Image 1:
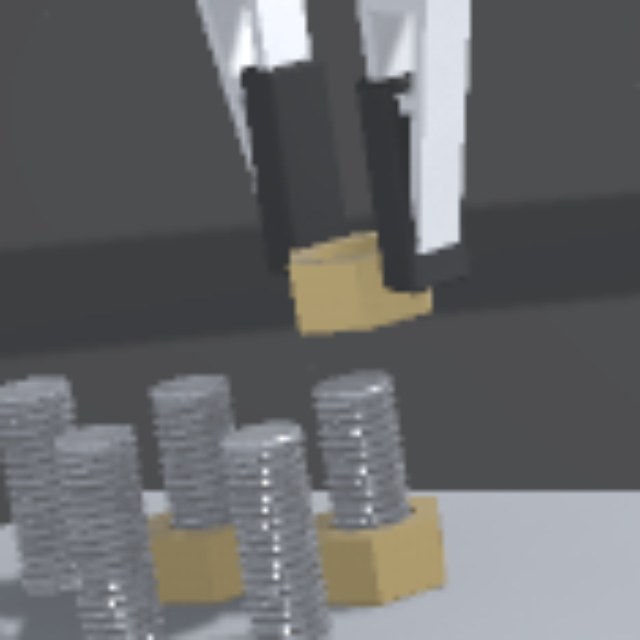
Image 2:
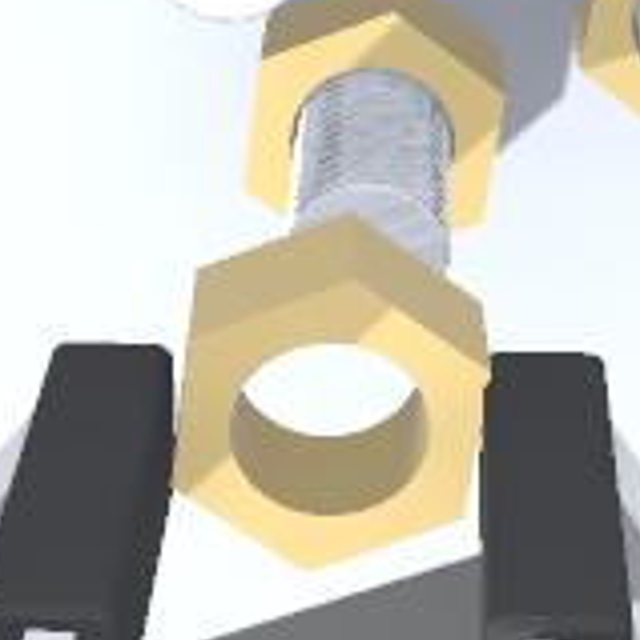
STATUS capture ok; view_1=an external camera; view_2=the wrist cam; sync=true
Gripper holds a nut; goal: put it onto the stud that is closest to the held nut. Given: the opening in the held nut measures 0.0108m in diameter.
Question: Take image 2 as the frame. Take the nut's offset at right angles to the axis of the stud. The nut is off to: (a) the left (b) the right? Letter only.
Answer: a
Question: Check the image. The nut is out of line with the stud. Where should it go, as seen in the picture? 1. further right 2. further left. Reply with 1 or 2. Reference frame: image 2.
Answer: 1
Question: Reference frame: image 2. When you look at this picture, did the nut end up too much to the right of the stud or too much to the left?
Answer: left
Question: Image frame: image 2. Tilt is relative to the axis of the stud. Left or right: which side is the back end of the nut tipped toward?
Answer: Right
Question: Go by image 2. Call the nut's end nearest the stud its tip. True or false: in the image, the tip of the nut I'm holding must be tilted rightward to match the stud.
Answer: True
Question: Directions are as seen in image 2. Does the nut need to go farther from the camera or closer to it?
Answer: Closer to the camera, by 2 mm.
